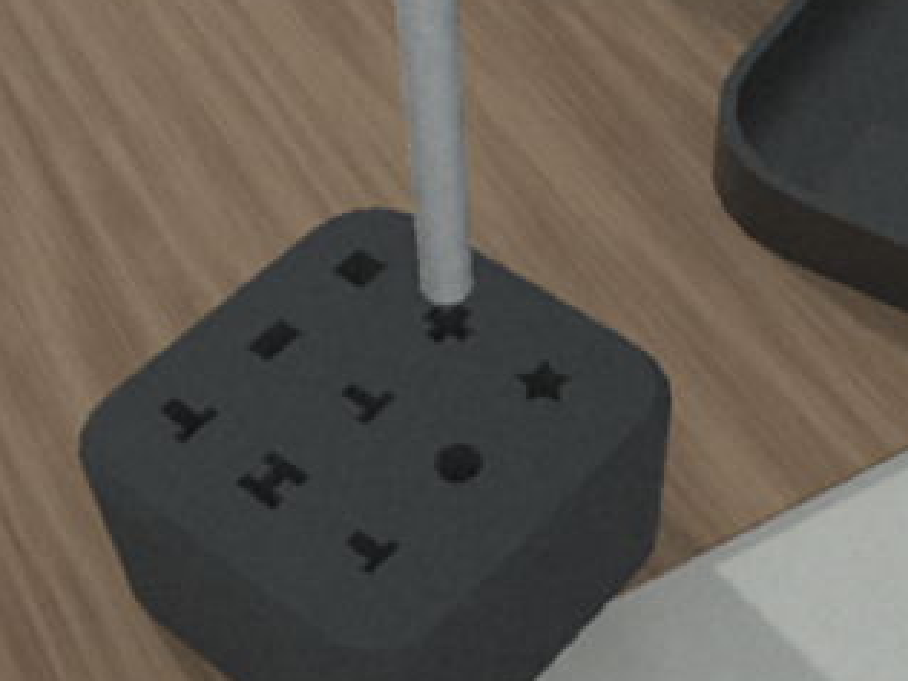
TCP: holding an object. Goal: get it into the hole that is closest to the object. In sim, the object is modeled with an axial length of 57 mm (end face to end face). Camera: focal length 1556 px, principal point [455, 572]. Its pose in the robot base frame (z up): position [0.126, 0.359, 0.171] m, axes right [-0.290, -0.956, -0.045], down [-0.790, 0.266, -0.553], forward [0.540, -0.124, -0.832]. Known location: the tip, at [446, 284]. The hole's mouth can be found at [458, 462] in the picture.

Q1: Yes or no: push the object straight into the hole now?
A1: Yes. It's lined up and straight, so push it straight in.
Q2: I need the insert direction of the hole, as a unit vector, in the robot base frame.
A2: [0.00, 0.00, -1.00]
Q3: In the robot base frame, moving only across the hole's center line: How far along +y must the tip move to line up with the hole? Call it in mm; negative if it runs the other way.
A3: 0.0
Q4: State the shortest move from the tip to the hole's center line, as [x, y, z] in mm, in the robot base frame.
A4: [0.1, 0.0, 0.0]
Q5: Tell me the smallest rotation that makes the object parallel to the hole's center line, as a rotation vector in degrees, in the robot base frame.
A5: [0, 0, 0]
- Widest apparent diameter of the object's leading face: 51 px
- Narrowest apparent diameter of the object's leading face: 37 px
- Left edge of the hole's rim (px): [434, 464]
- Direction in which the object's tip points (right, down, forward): [0.05, 0.55, 0.83]
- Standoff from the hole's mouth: 29.0 mm
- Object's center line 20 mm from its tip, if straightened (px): [435, 125]
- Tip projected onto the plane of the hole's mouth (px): [459, 462]
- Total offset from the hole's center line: 0.1 mm
